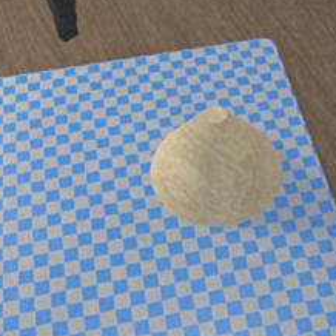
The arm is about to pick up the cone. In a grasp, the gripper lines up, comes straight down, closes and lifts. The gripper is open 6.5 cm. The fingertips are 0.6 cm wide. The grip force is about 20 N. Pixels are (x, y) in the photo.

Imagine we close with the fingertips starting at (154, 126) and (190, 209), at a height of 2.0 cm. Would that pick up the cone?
No.
